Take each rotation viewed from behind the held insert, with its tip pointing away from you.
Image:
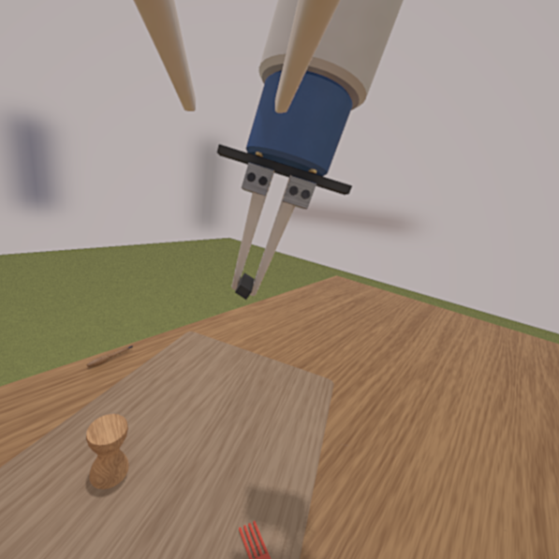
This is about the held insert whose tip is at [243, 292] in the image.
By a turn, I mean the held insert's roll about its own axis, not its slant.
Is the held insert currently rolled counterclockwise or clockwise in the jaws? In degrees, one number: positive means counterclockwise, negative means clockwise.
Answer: 15
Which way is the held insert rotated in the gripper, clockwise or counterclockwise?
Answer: counterclockwise
